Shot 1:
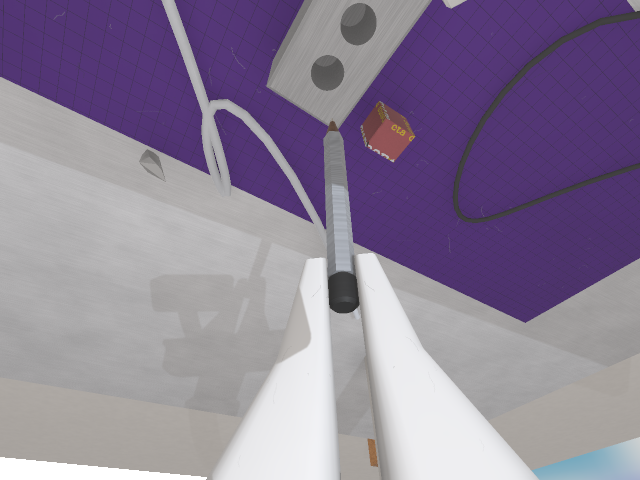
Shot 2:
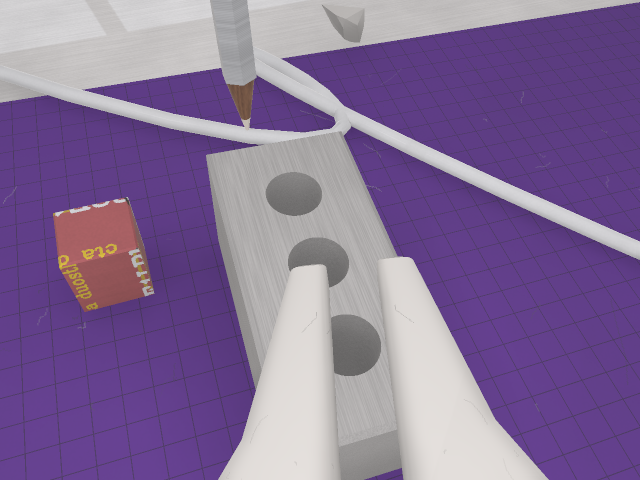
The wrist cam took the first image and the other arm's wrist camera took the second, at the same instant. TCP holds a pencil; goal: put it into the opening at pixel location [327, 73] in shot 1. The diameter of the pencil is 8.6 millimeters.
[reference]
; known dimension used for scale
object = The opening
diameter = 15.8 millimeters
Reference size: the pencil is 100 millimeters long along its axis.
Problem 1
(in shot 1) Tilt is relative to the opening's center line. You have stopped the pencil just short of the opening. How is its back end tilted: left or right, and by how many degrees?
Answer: Left, 2°

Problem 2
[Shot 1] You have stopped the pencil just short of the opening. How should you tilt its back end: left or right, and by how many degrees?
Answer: Right, 2°

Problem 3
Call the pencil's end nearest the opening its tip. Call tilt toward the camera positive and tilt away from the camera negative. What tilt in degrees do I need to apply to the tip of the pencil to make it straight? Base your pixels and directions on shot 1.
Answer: -6°

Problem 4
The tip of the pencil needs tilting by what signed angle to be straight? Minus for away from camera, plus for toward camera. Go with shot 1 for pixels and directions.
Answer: -6°

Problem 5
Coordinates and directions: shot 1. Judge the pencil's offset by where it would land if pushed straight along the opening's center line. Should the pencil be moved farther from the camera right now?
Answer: No
